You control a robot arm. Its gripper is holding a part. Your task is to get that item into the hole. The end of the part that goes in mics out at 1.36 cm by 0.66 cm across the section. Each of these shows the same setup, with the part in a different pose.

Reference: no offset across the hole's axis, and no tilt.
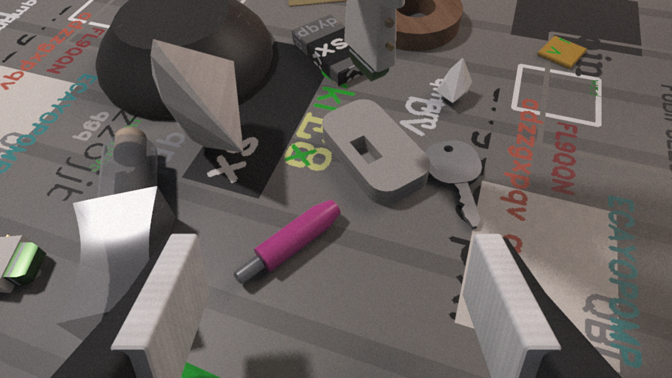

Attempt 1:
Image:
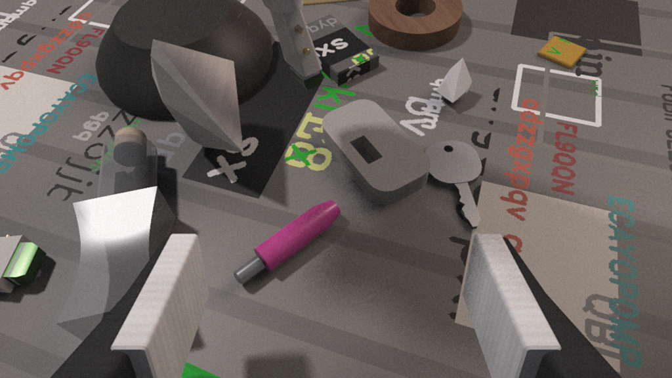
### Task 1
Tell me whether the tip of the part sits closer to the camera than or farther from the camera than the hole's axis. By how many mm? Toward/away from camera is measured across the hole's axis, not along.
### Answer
Farther, 8.7 mm

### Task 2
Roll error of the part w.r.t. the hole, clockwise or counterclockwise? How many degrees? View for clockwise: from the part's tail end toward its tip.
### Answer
Clockwise, 4°
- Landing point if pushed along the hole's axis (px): [314, 135]
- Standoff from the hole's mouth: 29.3 mm
